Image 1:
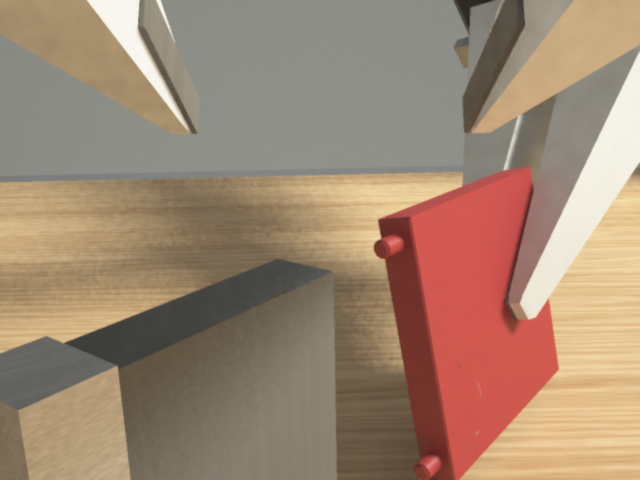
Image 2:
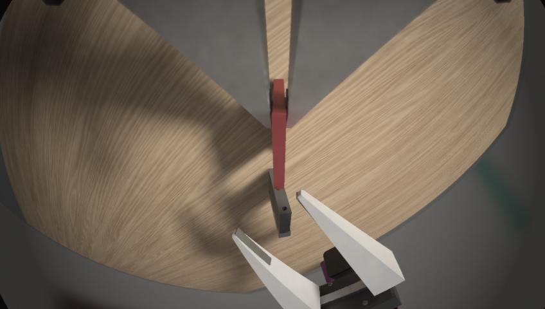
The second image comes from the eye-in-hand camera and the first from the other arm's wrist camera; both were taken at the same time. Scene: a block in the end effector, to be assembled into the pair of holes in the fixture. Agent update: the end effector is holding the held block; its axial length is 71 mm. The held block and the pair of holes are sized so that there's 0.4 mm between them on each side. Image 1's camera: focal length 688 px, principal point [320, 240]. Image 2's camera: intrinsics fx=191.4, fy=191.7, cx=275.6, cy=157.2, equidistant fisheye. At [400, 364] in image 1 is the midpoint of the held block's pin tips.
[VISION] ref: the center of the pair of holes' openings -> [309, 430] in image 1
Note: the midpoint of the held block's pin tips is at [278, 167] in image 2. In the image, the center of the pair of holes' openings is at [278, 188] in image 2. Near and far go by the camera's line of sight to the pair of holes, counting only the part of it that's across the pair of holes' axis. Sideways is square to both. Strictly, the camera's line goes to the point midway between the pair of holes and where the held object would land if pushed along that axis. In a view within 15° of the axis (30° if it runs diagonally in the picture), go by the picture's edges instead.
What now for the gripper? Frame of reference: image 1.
Roll the block 12 degrees anticlockwise, as seen from its rear end. Then push it straight in.
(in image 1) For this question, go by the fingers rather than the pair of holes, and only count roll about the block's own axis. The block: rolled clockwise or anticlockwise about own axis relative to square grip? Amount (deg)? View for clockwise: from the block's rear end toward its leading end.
0 degrees
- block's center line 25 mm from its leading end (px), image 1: [457, 324]
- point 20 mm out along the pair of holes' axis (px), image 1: [374, 384]
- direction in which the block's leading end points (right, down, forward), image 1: [-0.61, 0.24, -0.76]
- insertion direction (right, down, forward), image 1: [-0.61, 0.24, -0.76]
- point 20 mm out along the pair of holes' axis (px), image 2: [278, 175]
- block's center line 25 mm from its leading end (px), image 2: [278, 145]
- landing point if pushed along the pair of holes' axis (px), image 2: [278, 188]
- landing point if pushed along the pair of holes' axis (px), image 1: [309, 430]
